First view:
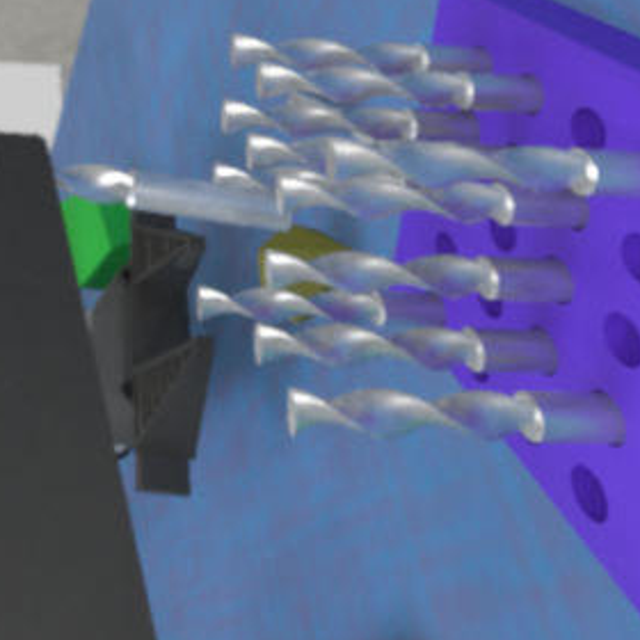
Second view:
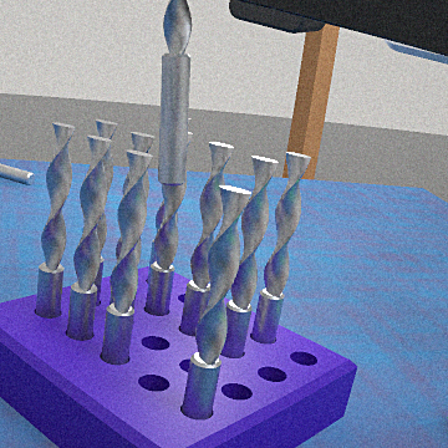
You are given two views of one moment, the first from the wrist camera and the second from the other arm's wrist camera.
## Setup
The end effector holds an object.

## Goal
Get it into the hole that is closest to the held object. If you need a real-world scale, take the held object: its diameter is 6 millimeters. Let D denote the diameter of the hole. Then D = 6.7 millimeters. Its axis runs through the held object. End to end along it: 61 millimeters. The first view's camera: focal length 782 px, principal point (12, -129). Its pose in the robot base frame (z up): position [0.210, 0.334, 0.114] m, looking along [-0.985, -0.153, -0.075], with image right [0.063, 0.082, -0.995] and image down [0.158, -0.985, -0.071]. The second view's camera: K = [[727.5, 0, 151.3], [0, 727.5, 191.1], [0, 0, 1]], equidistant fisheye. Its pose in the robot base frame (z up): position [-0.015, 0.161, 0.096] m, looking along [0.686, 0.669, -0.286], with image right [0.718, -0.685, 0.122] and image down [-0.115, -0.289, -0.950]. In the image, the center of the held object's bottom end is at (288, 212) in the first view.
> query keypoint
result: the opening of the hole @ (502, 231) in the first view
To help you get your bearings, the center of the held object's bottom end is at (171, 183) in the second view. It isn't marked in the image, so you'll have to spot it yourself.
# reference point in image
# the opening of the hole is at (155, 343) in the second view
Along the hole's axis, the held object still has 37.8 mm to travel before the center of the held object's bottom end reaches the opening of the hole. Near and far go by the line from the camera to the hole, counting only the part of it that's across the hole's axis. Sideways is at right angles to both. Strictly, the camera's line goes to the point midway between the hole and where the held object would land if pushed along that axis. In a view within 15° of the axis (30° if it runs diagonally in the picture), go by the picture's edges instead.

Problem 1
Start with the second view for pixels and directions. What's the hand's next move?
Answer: Tilt the object's tail end 5.3° to the right and 2.6° toward the viewer, pivoting on its leading end. Shift the object 1.3 mm to the right and 1.2 mm toward the viewer. Then slide it straight in.
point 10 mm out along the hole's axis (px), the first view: (446, 228)
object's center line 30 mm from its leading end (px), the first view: (112, 186)
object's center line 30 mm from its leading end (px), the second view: (177, 41)
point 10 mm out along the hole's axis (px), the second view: (161, 304)
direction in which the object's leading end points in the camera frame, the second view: [-0.03, 0.97, 0.24]
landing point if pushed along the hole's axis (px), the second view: (150, 339)
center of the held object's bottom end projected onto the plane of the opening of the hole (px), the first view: (504, 221)
